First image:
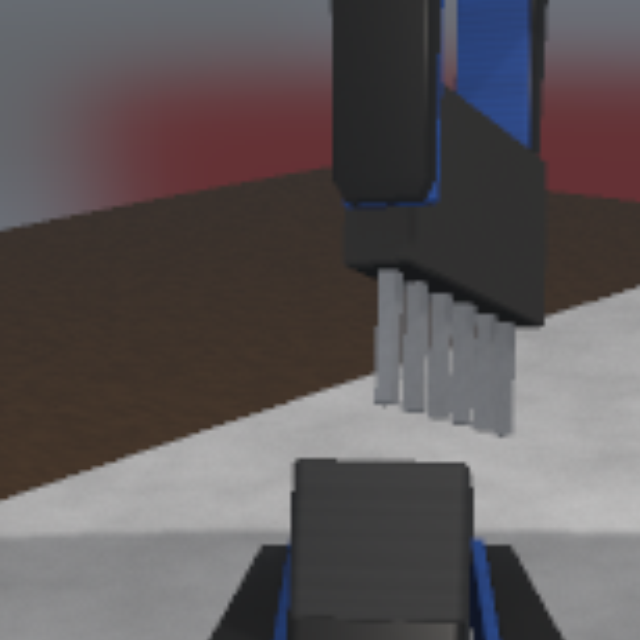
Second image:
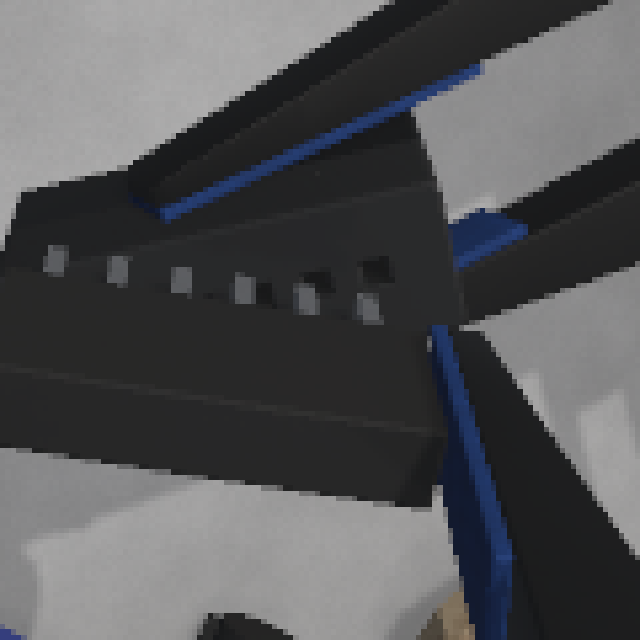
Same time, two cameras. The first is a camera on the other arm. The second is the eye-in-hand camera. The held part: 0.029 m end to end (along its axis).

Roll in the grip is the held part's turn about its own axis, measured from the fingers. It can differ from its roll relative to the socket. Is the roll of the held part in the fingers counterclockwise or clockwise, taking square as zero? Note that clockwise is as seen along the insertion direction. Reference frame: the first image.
clockwise
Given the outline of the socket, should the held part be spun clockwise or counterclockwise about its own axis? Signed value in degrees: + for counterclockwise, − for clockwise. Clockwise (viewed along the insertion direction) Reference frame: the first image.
23
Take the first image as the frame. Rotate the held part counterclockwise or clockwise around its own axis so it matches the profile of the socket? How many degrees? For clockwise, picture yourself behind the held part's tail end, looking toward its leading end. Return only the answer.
counterclockwise, 23°
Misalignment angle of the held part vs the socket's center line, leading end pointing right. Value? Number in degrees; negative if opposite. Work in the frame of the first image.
0
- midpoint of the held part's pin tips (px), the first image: x=450, y=421
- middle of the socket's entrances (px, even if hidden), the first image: x=396, y=478
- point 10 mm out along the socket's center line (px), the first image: x=399, y=369
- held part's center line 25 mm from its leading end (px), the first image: x=456, y=159
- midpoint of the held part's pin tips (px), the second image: x=211, y=280
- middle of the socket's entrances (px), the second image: x=229, y=306
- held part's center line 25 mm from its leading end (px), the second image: x=209, y=413
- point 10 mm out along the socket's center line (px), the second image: x=229, y=353
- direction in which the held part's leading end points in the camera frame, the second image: [0.03, -0.32, 0.95]
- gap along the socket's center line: 5.4 mm
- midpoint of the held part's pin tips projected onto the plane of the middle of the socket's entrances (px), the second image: x=211, y=256
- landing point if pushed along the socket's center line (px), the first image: x=448, y=479
